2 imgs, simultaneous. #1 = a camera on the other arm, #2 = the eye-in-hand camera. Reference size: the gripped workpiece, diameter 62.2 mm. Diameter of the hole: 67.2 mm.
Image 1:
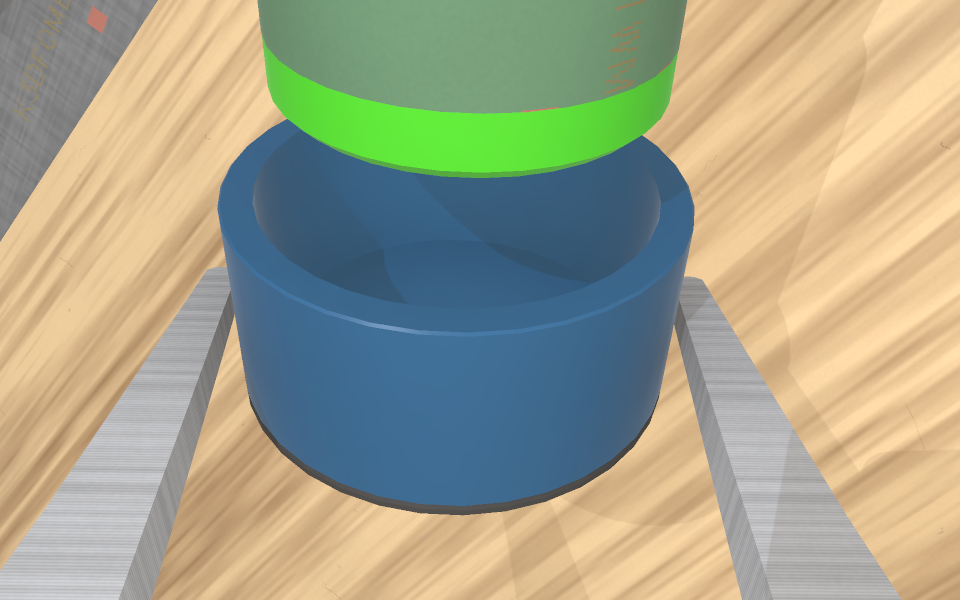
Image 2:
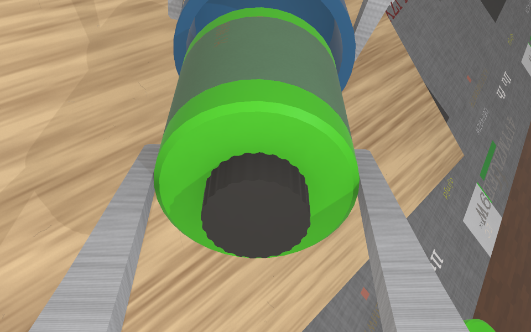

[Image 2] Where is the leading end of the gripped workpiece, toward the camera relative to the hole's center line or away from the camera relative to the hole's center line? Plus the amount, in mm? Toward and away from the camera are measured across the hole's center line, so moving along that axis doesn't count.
away, 2 mm
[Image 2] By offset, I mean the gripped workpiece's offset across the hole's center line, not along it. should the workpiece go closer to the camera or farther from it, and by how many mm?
closer to the camera, 2 mm
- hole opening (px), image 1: (458, 183)
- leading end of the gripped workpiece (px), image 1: (470, 83)
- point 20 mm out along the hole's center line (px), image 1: (460, 71)
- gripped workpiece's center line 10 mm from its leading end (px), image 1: (471, 22)
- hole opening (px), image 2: (264, 57)
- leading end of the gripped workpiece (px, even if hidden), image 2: (259, 79)
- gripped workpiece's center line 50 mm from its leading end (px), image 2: (257, 154)
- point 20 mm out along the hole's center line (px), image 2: (264, 80)
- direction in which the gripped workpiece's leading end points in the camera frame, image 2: [0.00, -0.62, 0.78]
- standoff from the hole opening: 17 mm
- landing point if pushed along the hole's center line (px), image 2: (259, 60)
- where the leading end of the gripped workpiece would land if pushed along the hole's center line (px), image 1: (467, 177)
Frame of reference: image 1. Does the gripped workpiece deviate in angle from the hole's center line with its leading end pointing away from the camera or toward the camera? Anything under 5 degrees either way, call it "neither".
neither
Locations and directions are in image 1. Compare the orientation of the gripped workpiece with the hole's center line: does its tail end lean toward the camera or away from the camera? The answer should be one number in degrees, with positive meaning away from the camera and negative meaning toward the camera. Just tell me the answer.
0
